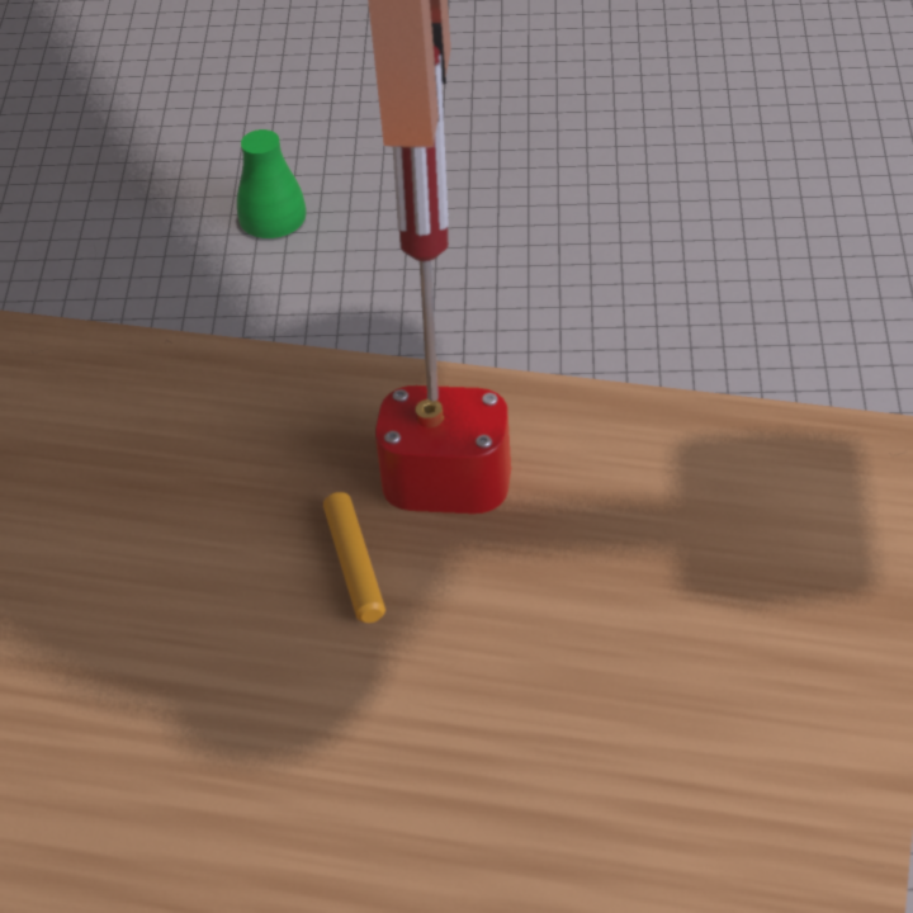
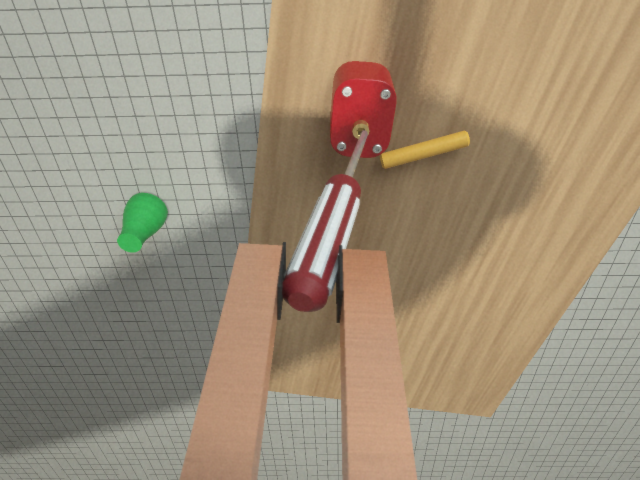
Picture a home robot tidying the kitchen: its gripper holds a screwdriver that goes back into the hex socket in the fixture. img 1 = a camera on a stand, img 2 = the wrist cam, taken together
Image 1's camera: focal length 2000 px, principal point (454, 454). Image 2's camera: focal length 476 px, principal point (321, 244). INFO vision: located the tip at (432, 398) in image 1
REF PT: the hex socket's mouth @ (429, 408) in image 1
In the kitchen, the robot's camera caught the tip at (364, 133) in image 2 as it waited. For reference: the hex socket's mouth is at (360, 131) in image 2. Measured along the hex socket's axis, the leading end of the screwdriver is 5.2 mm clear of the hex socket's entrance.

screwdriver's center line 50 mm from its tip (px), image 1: (424, 240)
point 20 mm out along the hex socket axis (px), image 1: (423, 357)
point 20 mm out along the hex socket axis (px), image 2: (363, 152)
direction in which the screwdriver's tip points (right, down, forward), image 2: [0.23, -0.59, 0.77]
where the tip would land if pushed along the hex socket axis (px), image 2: (363, 128)
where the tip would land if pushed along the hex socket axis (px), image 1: (434, 411)
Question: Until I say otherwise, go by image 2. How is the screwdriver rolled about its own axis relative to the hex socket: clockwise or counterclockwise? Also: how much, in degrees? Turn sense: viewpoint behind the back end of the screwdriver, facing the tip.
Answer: Unclear from this view: somewhere between 12° clockwise and 20° counterclockwise. A closer look or another angle would help.
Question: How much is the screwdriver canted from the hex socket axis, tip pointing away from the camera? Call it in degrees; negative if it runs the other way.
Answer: 2
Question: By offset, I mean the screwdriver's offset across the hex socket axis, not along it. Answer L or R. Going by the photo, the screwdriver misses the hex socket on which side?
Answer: R
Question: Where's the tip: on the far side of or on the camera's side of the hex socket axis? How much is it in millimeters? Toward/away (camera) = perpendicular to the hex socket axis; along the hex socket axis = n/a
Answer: camera's side, 1.4 mm
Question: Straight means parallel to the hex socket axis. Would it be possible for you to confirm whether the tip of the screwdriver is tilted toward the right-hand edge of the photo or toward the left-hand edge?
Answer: It is tilted toward the right-hand edge.
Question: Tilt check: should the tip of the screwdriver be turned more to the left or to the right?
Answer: left
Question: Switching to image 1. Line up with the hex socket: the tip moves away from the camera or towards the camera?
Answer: away
